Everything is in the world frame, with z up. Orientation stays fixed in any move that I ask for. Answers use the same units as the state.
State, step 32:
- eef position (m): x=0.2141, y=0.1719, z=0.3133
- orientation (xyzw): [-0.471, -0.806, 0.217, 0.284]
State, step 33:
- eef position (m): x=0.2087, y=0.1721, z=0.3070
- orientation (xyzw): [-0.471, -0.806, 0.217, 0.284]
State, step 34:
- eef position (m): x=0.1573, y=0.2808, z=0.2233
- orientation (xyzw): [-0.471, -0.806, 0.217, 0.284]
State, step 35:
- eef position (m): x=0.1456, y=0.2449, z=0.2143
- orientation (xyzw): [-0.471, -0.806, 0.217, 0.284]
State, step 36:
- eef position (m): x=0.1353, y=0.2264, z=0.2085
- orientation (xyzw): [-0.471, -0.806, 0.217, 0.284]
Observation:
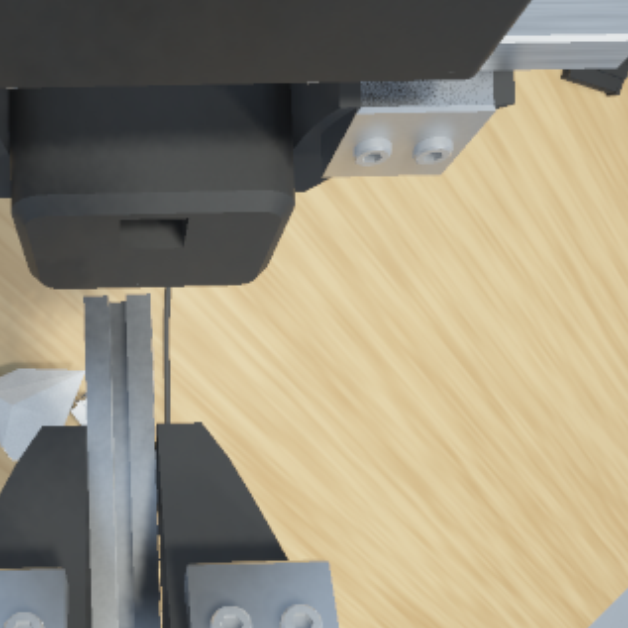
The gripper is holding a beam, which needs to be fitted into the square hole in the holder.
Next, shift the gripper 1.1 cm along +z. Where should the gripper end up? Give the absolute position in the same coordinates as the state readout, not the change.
x=0.1353, y=0.2264, z=0.2195
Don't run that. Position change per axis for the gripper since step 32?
x=-0.0788, y=0.0545, z=-0.1048
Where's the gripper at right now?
x=0.1353, y=0.2264, z=0.2085
